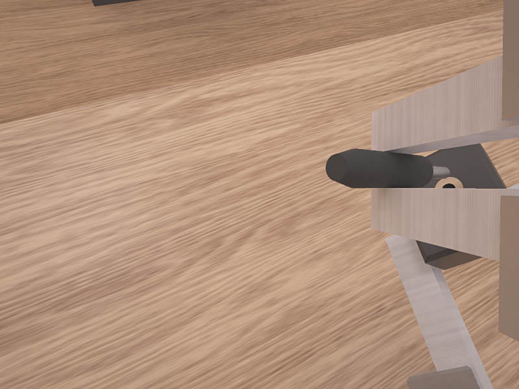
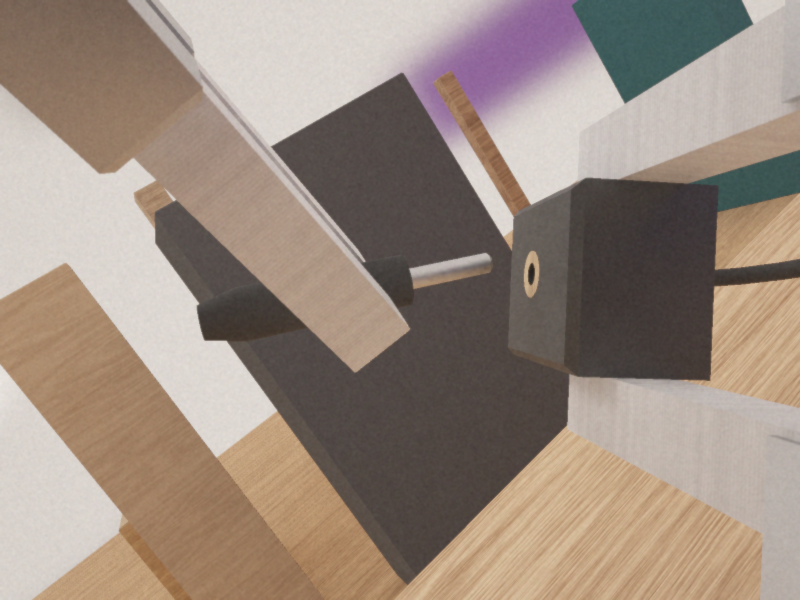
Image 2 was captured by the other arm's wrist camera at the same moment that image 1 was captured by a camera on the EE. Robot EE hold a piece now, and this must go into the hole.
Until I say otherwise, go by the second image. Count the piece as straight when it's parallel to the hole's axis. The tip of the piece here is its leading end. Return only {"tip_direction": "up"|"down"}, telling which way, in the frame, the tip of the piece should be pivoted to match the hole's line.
{"tip_direction": "down"}

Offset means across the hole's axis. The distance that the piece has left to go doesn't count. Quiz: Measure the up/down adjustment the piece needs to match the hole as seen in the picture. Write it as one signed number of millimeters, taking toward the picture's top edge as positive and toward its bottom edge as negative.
-2 mm

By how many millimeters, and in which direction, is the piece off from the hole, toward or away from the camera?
3 mm away from the camera

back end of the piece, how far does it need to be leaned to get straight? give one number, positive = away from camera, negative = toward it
+10.8°
